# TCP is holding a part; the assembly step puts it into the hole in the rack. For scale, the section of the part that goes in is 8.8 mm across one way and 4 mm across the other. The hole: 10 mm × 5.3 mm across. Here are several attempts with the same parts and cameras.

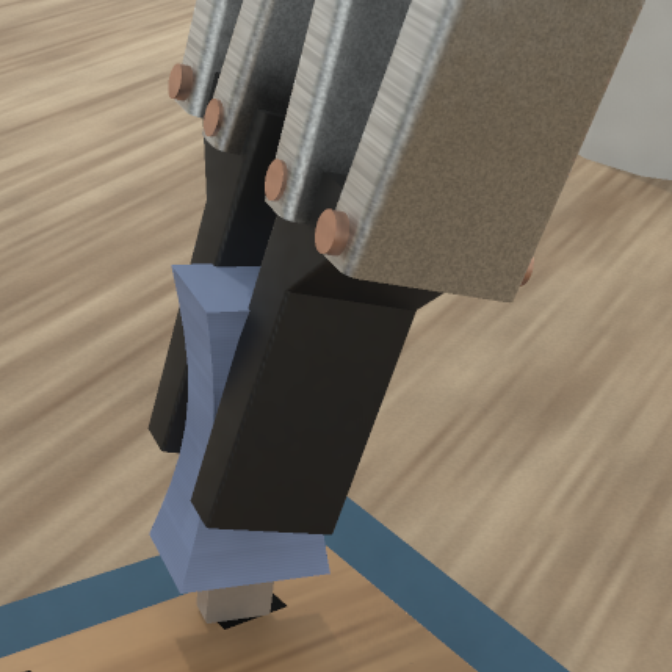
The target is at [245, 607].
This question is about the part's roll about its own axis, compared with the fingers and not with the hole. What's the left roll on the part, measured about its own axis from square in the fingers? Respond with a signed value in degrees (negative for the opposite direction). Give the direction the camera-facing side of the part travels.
0
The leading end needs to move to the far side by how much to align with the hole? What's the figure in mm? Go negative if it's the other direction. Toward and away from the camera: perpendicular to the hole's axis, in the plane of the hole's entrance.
1.4
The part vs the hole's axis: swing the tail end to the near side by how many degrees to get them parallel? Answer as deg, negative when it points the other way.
2
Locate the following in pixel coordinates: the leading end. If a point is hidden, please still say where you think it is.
[233, 610]
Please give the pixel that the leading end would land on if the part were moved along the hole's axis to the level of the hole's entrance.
[232, 612]
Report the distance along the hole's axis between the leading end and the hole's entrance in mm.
0.3 mm

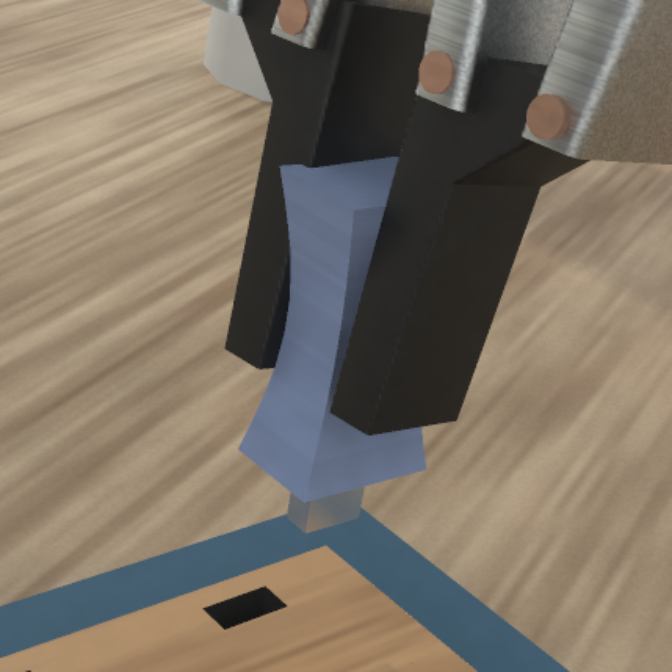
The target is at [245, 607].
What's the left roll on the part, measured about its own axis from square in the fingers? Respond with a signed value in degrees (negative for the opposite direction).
6
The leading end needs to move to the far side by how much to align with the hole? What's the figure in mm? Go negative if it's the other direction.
-1.3
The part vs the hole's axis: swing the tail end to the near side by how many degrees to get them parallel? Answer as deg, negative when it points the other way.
2
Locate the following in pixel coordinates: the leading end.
[322, 518]
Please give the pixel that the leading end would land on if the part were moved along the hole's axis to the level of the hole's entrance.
[311, 607]
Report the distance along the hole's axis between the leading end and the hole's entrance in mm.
14.2 mm

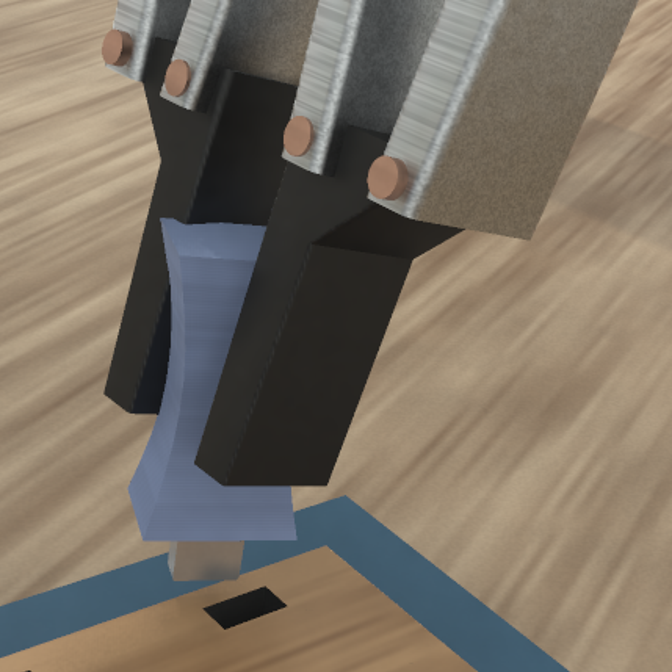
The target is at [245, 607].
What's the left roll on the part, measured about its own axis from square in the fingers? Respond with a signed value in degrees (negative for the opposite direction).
23
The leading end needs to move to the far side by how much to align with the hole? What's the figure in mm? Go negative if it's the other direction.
-3.2
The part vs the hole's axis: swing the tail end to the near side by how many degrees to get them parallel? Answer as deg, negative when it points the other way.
5
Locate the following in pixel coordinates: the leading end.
[202, 573]
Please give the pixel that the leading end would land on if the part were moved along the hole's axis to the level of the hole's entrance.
[201, 589]
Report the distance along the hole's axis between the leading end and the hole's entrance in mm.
2.7 mm

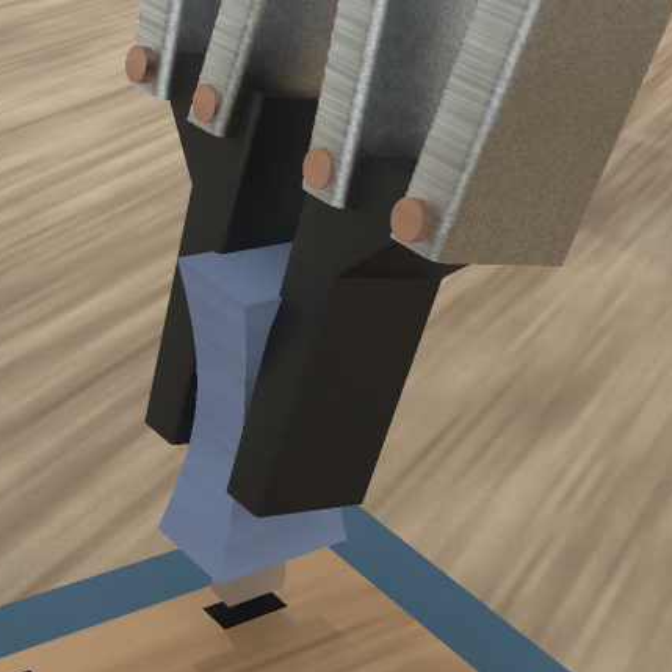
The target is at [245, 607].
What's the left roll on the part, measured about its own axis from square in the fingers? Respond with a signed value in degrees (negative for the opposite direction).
0
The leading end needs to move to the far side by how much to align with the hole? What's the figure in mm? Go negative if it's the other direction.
0.0
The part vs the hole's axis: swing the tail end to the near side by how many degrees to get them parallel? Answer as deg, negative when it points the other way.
0
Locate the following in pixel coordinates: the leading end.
[247, 590]
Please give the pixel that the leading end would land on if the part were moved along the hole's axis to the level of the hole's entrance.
[245, 607]
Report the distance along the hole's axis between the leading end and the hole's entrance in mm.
2.8 mm

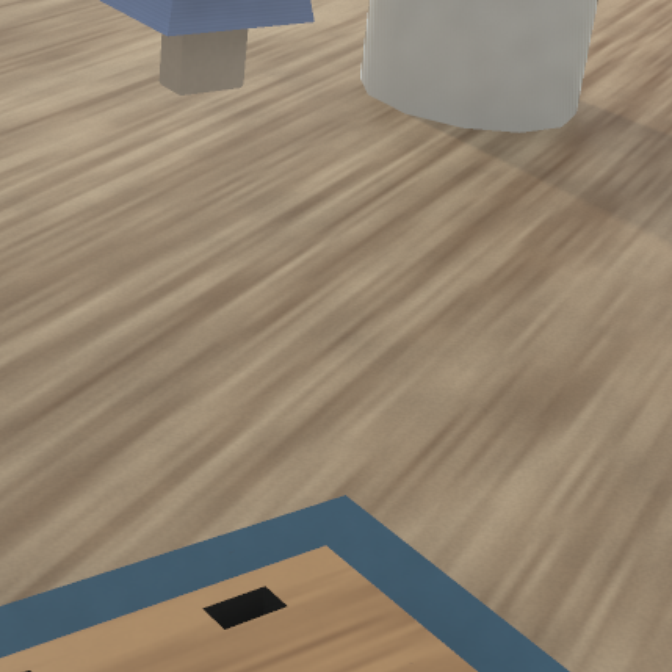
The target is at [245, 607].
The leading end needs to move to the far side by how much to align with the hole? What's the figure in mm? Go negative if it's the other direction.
-6.3
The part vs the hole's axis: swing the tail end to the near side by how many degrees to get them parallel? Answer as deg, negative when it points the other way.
-1
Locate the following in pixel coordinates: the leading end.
[201, 86]
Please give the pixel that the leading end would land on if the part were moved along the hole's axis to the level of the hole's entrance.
[164, 574]
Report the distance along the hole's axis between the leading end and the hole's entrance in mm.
68.1 mm

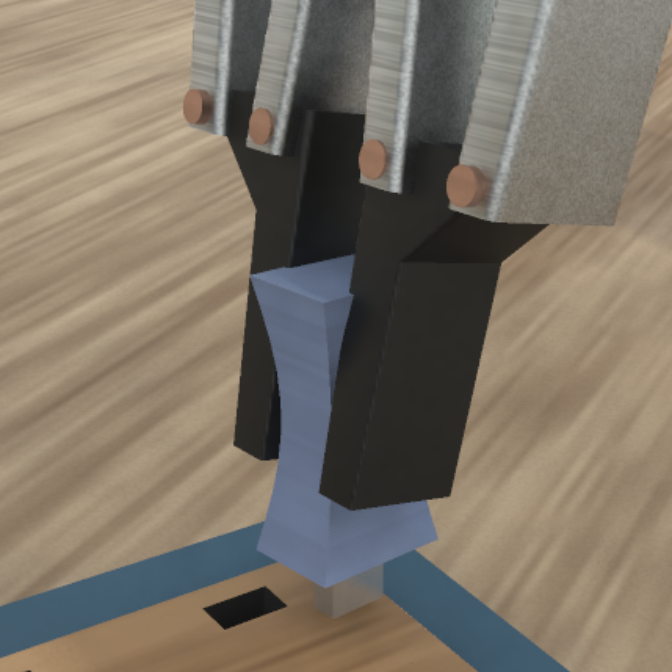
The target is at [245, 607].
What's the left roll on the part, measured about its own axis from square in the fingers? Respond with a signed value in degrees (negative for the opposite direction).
-3
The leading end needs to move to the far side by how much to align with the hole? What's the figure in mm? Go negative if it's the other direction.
-2.7
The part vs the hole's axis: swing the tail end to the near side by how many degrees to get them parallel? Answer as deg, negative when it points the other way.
6
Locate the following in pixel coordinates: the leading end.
[348, 602]
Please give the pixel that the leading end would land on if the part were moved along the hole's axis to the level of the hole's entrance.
[347, 606]
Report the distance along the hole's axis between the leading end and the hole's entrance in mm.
0.5 mm
